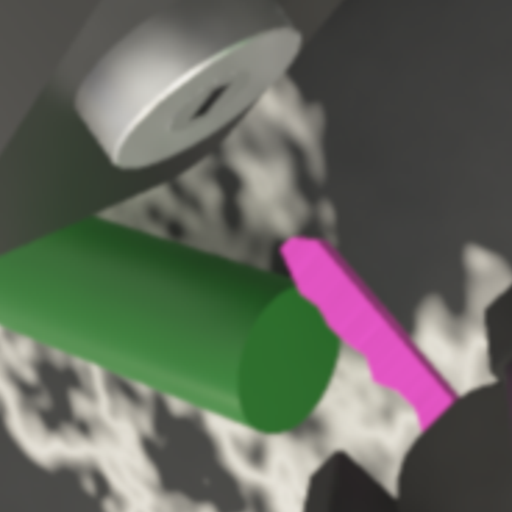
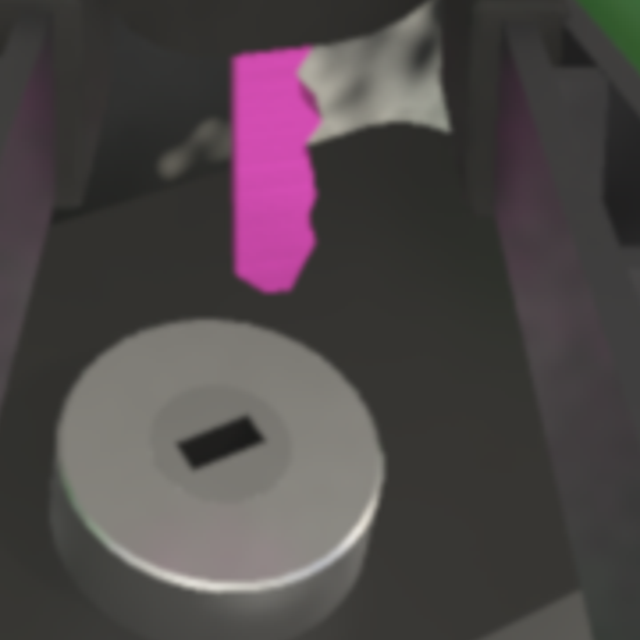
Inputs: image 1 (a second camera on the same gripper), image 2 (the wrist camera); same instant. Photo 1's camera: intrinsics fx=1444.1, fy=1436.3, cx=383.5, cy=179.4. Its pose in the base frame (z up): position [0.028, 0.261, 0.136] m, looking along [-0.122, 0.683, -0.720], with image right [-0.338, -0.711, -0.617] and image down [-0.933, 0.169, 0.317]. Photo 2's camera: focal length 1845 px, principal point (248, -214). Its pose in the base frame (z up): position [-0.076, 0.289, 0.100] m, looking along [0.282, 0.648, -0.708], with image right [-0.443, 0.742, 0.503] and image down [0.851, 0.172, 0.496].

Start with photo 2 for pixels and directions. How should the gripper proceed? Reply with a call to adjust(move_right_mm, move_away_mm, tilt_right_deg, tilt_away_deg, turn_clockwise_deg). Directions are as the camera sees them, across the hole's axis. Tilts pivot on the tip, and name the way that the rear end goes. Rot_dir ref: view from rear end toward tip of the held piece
adjust(-2.2, 0.2, 6, 9, -21)
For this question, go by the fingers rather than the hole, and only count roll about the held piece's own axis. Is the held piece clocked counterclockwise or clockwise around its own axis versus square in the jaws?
Counterclockwise
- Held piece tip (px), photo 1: (291, 242)
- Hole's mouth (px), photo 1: (210, 101)
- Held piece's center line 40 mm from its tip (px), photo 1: (493, 481)
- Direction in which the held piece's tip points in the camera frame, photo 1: [-0.63, -0.71, 0.31]
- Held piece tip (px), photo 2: (275, 277)
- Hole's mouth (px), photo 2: (220, 442)
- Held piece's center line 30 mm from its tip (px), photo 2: (279, 32)
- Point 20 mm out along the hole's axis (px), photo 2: (247, 285)
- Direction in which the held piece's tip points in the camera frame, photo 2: [0.00, 0.78, 0.63]
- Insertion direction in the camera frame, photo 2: [-0.12, 0.85, 0.51]
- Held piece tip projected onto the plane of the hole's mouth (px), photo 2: (245, 448)
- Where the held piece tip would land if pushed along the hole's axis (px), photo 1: (196, 111)
